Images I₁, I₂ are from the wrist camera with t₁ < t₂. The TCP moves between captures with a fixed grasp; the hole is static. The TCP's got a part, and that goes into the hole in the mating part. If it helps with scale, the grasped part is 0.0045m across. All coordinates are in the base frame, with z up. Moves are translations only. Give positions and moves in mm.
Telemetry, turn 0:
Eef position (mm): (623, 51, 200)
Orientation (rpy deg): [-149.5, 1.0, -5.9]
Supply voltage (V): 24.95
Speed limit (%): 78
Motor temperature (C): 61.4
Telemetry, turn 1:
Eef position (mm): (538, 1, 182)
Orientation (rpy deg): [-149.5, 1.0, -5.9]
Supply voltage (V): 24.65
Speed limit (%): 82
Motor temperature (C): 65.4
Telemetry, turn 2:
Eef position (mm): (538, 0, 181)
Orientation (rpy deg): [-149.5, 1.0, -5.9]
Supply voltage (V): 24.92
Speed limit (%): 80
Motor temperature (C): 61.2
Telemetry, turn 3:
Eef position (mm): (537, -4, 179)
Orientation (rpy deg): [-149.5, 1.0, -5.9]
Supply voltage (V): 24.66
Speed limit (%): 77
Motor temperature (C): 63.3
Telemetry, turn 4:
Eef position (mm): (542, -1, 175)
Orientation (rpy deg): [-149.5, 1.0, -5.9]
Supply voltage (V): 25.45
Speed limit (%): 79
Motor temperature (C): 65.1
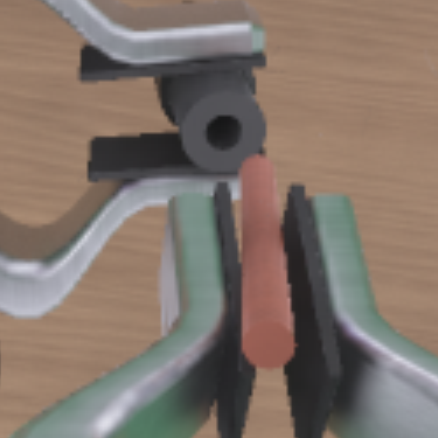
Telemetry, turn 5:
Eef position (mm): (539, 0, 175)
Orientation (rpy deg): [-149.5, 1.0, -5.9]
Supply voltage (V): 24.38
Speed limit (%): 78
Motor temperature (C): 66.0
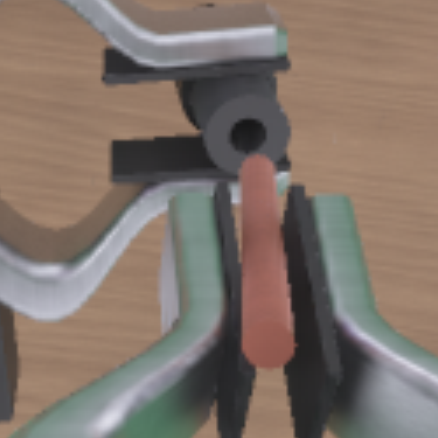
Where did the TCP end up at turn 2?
(538, 0, 181)
